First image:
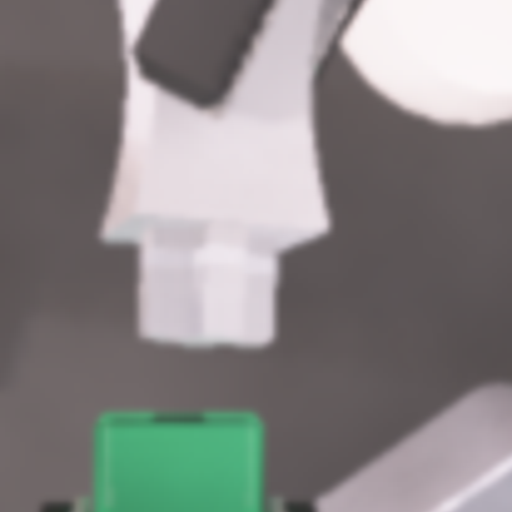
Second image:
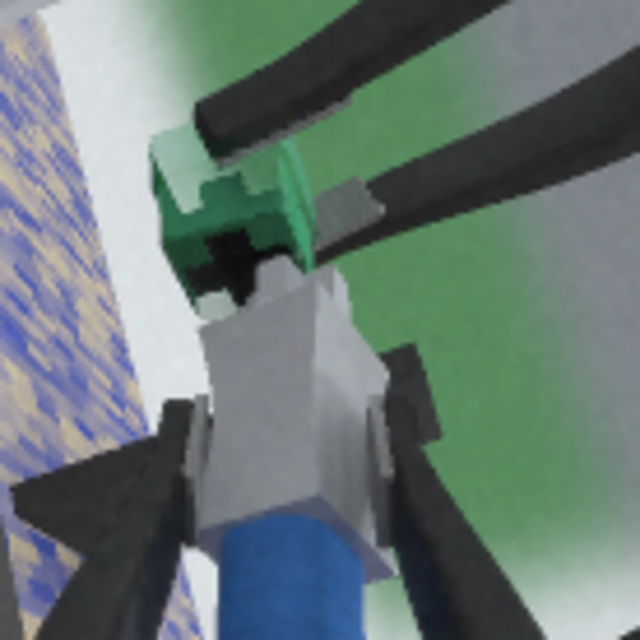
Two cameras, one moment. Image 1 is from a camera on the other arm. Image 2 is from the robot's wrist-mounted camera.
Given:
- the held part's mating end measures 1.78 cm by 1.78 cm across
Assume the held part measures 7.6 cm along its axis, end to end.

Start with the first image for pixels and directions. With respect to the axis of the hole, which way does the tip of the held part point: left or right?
left
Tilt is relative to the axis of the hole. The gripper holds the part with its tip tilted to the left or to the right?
The tip is tilted to the left.
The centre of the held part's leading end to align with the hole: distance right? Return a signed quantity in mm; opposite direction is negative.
-4
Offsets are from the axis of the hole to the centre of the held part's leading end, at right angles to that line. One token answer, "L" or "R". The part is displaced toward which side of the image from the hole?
R
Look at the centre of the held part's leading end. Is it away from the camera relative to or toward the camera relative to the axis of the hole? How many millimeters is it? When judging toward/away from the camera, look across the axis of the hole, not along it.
toward, 11 mm
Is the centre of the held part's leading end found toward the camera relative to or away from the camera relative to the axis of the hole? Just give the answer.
toward
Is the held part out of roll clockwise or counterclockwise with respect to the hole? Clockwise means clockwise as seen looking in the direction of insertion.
counterclockwise
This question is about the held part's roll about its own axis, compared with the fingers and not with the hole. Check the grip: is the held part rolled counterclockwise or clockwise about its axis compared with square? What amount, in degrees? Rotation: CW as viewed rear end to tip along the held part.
counterclockwise, 30°
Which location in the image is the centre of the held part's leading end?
(204, 340)
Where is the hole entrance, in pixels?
(178, 418)
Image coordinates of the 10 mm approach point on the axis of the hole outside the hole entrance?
(178, 350)
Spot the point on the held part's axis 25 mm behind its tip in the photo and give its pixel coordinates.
(212, 156)
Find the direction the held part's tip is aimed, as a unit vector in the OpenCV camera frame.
[-0.04, 0.99, 0.10]
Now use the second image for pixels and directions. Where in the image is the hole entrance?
(240, 270)
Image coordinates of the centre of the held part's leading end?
(296, 289)
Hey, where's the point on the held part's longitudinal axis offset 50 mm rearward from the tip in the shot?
(293, 529)
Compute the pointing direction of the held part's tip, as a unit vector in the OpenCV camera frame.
[0.02, -0.84, 0.55]
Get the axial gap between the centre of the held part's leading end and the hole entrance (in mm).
12 mm
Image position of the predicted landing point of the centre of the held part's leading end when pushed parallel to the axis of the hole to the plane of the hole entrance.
(291, 242)
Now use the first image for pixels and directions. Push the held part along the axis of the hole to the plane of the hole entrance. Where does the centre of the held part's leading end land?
(204, 424)
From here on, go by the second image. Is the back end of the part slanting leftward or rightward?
It slants leftward.
